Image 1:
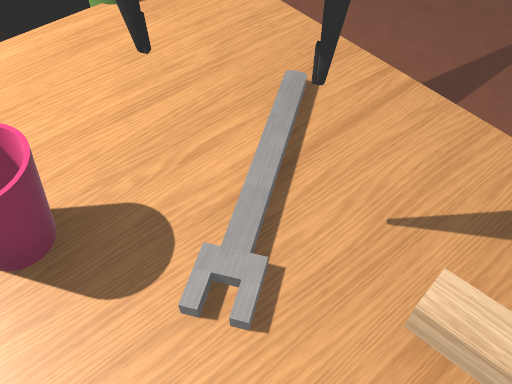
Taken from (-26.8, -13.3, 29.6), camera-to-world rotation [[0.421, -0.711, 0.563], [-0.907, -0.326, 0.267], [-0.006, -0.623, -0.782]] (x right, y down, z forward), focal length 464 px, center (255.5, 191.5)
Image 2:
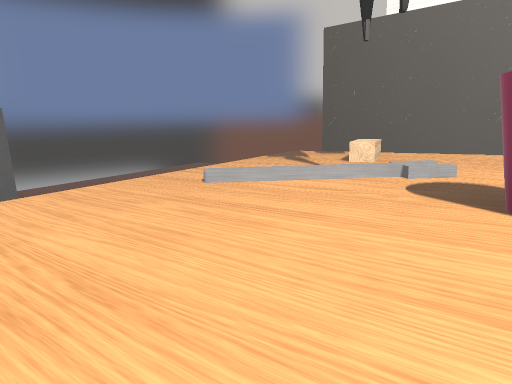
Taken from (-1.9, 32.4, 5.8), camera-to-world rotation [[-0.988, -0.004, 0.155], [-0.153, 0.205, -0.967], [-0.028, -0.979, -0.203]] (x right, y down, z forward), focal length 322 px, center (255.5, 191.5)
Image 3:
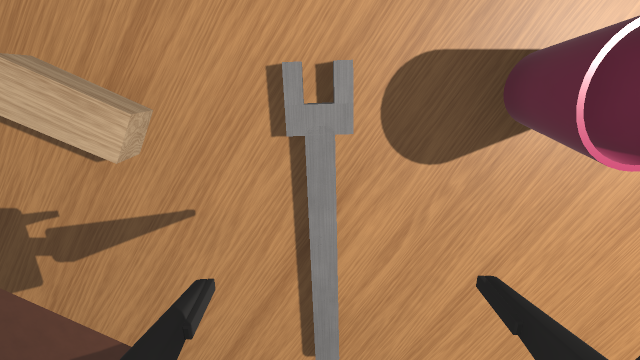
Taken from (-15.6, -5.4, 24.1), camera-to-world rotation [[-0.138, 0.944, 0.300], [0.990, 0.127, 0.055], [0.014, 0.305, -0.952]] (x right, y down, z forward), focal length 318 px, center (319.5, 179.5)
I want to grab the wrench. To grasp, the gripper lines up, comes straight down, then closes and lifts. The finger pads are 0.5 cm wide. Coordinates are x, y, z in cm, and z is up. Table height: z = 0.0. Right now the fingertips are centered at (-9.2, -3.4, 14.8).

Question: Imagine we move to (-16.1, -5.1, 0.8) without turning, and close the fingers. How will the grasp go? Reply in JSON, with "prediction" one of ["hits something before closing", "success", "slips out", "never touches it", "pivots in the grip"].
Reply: {"prediction": "pivots in the grip"}

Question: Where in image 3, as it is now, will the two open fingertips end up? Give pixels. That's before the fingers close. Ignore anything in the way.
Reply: (255, 72) and (384, 71)

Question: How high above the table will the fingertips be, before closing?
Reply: 0.8 cm

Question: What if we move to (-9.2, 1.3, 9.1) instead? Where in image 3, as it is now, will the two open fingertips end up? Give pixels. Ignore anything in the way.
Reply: (341, 225) and (511, 224)
